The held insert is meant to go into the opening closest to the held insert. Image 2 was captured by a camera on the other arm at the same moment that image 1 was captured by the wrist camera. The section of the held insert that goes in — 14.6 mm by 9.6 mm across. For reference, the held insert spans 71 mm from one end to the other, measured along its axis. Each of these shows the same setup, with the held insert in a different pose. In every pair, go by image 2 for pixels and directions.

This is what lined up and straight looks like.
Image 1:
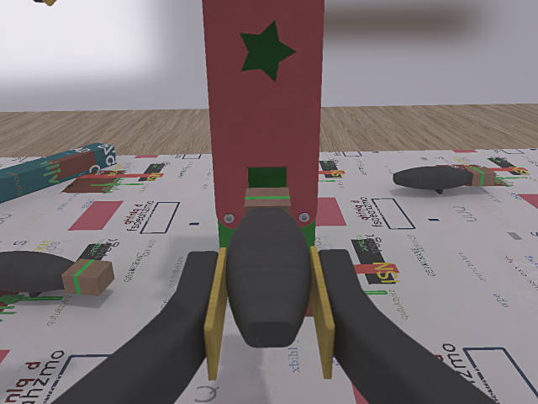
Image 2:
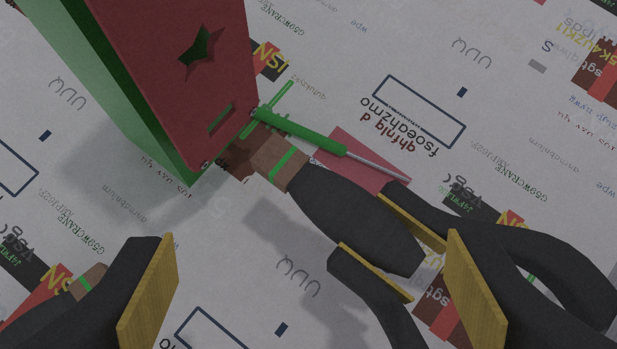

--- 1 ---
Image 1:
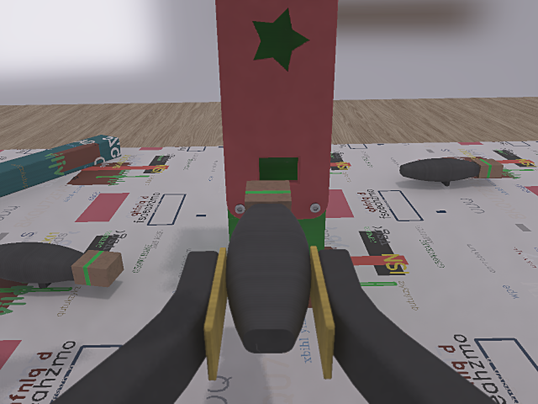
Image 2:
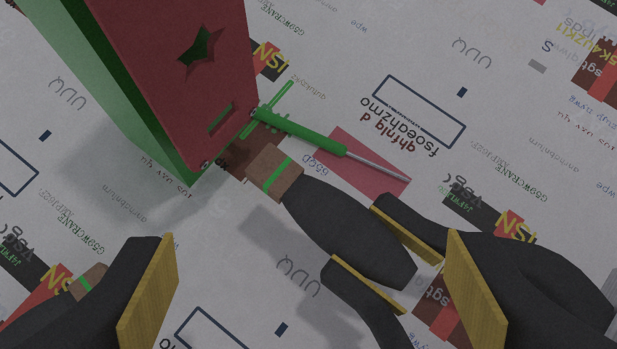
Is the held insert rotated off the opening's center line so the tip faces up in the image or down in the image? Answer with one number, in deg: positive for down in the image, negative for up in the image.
-0.9

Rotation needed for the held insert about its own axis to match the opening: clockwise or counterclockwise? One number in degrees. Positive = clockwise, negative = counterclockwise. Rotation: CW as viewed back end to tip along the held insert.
0.0
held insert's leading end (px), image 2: (257, 159)
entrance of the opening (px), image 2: (223, 119)
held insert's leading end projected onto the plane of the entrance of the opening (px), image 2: (216, 128)
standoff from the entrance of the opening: 21 mm

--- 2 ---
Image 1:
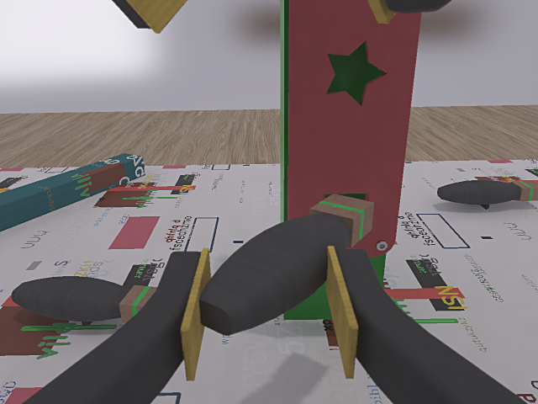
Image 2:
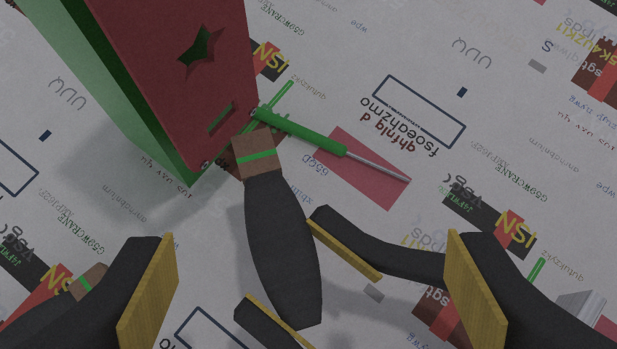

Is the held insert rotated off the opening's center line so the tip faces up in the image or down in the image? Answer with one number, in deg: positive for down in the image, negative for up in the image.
-33.2

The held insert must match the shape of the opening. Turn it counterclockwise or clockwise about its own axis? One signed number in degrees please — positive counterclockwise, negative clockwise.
0.0
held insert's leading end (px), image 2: (250, 137)
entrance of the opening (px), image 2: (223, 119)
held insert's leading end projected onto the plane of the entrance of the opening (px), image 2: (221, 114)
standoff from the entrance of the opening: 15 mm
